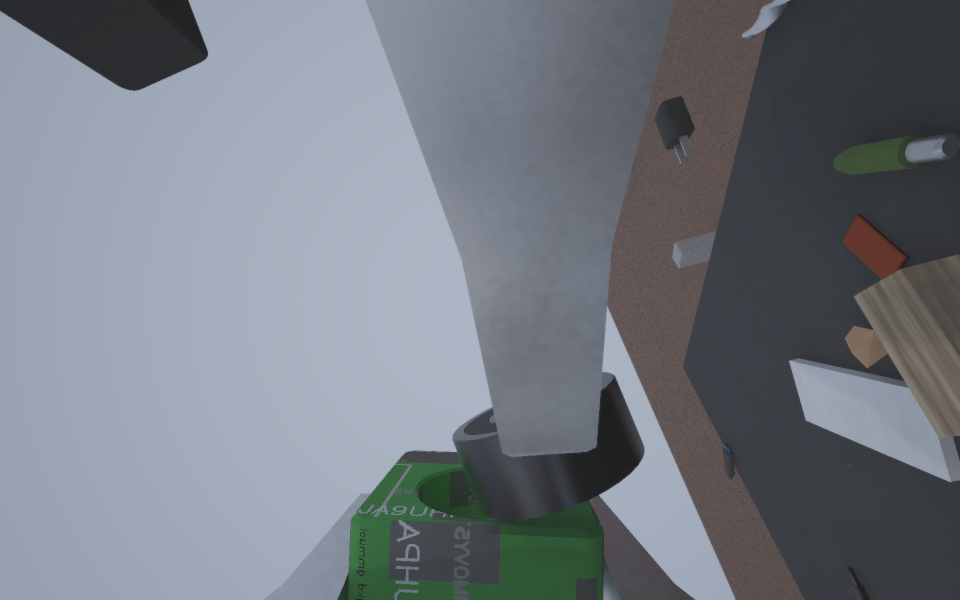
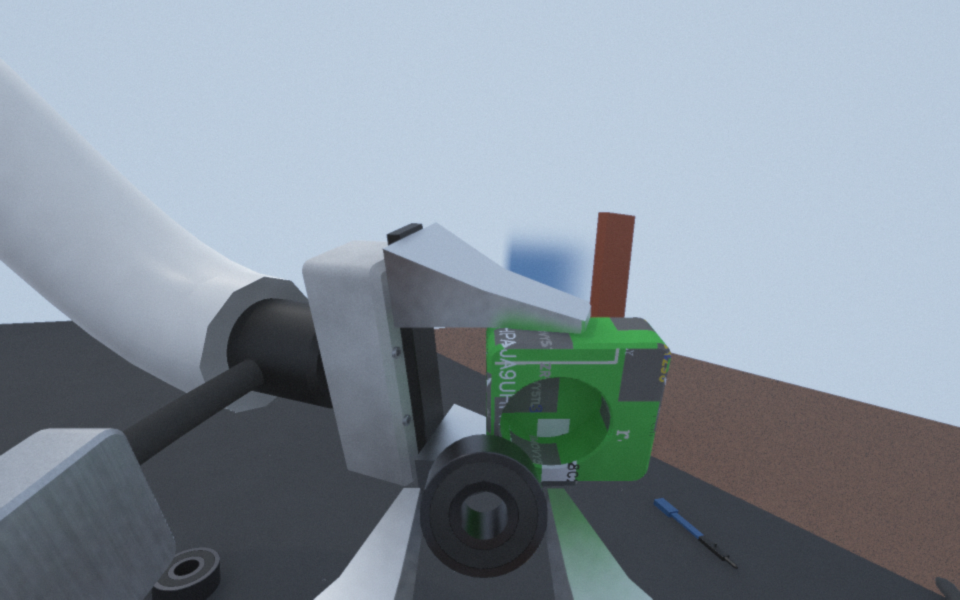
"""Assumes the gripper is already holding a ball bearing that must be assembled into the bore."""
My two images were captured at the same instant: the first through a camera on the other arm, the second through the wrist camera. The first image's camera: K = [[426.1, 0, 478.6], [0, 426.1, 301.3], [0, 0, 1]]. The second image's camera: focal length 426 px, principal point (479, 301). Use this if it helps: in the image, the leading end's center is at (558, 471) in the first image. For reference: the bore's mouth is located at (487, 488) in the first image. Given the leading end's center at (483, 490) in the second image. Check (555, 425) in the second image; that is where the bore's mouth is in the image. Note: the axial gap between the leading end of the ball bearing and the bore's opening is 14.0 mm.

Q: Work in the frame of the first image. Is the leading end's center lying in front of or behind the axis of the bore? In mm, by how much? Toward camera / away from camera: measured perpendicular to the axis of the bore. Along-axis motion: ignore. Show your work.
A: The first image: leading end at (558, 471), bore at (487, 488)
The second image: leading end at (483, 490), bore at (555, 425)
Let g be the gap along the axis, d the offset away from the first image's camera, and s the offset to the right in the first image
s ≈ 18.2 mm
In the first image it looks 4.1 mm out along the axis: 0.94 g + 0.33 d - 0.02 s = 4.1
In the second image it looks -30.1 mm across the axis (right is positive): 0.95 d - 0.3 s = -30.1
Solving: g = 13.9 mm, d = -25.9 mm
=> in front, 25.9 mm

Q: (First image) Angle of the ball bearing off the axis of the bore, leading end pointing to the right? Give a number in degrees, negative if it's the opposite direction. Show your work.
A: Leading end at (558, 471)
10 mm back along its center line: (542, 430)
If it were straight, that would be at (558, 427)
The difference has a component of 16.5 px to the left
At about 4.32 px/mm, that's 16.5 / 4.32 = 3.8 mm
Its rear end leans asin(3.8 / 10) = 22° that way, so its leading end points to the right
=> +22

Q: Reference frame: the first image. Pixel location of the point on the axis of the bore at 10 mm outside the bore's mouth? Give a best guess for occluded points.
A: (488, 453)

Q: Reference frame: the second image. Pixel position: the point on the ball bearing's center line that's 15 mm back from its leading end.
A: (483, 512)

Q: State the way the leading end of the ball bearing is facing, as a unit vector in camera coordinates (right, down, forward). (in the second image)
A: [0.00, -0.03, 1.00]

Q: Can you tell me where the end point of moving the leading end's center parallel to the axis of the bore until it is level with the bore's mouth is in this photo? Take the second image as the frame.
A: (482, 461)

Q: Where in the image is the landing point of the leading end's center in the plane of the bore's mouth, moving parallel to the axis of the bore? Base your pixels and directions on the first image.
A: (557, 533)

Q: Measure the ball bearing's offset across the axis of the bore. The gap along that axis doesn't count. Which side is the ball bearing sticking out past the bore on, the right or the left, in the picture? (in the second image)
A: left

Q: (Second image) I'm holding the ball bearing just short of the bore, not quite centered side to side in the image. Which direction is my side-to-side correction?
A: Rightward.
